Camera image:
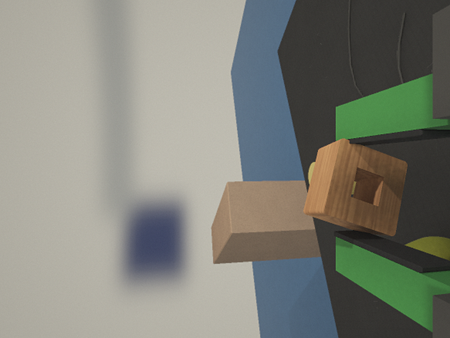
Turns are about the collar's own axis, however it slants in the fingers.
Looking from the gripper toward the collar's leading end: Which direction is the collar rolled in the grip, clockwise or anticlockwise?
clockwise

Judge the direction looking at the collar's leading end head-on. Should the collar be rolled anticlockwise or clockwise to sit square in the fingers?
clockwise

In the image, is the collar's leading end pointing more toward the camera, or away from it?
away
